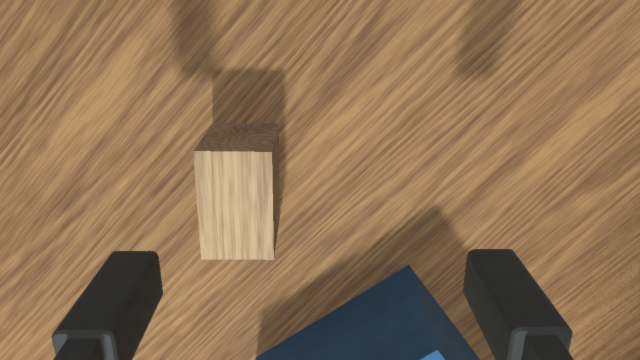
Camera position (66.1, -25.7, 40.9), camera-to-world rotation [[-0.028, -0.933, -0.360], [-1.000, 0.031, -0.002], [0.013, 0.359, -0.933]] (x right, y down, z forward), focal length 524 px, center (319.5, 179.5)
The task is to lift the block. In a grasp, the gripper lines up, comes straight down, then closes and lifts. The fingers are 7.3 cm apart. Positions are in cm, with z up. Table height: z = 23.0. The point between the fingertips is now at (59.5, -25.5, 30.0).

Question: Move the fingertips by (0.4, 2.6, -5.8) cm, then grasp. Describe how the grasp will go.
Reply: It's held firmly, and lifts cleanly.

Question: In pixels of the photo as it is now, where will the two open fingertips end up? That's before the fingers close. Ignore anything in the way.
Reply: (127, 176) and (342, 175)

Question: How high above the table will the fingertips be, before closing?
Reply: 1.2 cm

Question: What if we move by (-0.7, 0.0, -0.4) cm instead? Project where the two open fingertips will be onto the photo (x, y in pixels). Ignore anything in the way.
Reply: (169, 287) and (457, 285)

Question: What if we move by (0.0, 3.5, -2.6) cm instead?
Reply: (62, 229) and (317, 228)

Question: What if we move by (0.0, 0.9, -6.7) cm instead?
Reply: (186, 177) and (389, 176)

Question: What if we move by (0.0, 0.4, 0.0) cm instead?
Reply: (144, 274) and (447, 272)

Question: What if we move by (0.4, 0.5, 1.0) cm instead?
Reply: (122, 284) and (453, 282)
